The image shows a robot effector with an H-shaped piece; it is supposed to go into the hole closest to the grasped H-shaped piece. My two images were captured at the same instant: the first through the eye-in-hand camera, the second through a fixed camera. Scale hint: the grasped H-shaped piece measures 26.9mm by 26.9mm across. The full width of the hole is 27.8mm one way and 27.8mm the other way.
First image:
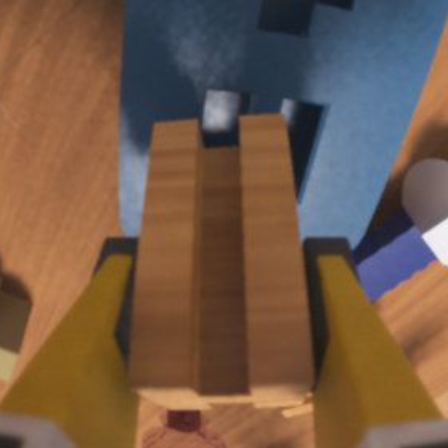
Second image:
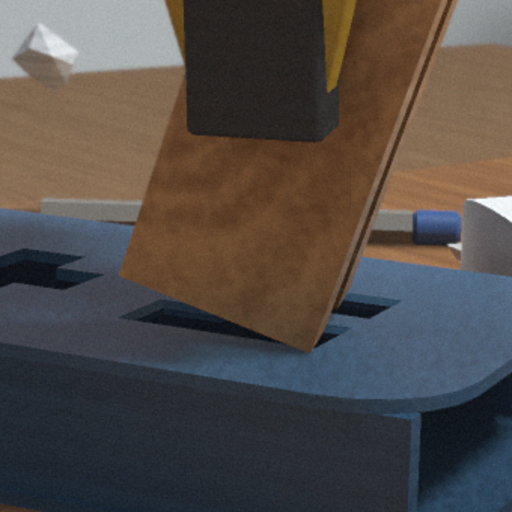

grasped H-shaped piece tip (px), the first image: (224, 159)
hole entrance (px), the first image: (257, 150)
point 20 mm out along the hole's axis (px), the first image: (269, 198)
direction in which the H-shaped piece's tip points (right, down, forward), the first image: [-0.03, -0.87, 0.49]
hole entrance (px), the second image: (263, 308)
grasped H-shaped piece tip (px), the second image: (239, 282)
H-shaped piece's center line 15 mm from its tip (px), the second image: (273, 183)
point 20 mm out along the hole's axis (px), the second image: (267, 168)
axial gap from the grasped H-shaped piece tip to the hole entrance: 5.6 mm
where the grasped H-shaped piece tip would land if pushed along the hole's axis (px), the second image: (238, 322)
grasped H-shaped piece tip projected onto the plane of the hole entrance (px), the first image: (223, 148)

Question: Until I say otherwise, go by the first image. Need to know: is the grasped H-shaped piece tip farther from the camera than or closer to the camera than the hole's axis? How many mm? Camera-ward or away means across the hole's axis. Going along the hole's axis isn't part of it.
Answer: closer, 2.4 mm

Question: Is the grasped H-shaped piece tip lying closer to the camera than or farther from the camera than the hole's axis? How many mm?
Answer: closer, 2.4 mm

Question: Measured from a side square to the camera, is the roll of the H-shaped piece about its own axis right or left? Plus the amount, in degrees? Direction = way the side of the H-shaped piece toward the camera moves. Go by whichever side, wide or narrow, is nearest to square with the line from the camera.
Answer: left, 5°

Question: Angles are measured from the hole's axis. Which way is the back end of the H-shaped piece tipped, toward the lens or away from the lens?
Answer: Away from the lens

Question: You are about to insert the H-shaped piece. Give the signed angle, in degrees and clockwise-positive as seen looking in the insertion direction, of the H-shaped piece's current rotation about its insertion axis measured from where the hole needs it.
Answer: -14°

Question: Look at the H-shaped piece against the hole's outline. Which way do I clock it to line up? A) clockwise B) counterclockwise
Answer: A

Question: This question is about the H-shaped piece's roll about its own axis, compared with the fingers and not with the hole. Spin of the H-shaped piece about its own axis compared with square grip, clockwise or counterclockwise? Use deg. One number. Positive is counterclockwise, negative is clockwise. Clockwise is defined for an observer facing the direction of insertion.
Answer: +3

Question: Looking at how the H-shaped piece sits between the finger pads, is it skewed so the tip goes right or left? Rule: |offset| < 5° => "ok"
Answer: ok

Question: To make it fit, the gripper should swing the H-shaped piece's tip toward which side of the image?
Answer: Left

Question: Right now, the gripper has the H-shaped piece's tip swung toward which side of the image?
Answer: Right

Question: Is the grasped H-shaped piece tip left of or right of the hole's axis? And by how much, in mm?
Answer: left, 7.9 mm
